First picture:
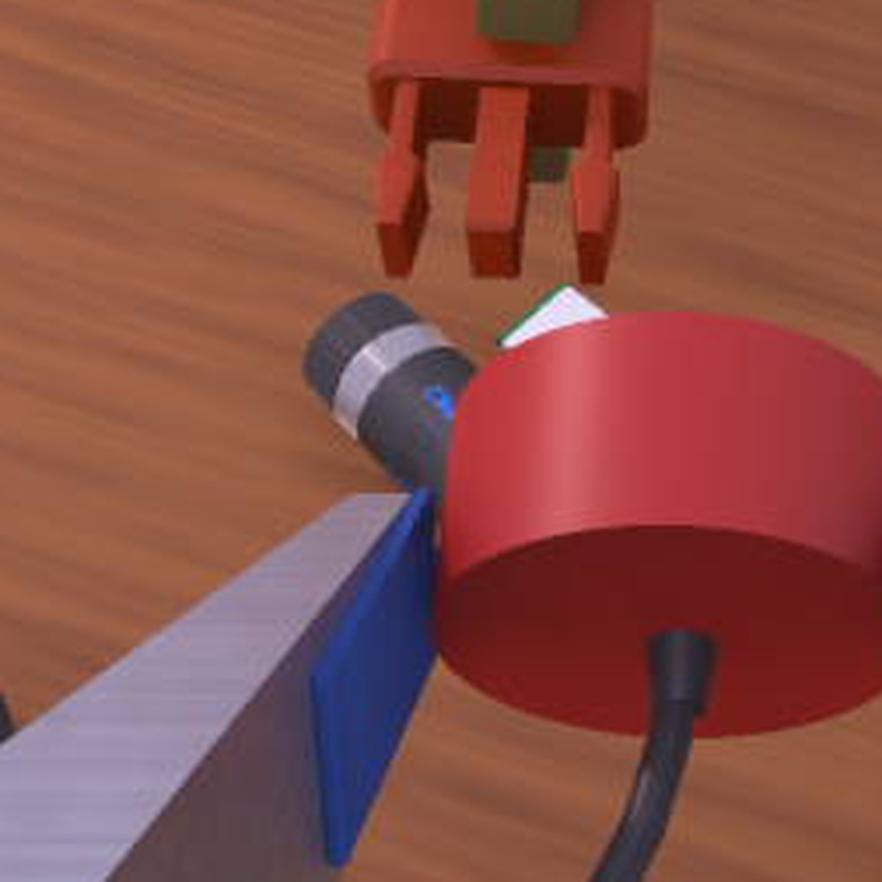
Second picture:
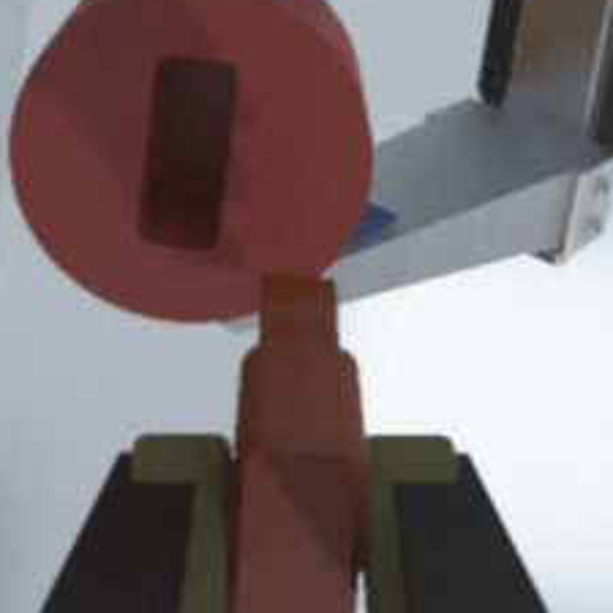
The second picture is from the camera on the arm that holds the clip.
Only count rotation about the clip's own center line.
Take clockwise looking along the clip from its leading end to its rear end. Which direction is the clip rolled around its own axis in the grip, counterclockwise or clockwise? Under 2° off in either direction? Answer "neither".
counterclockwise
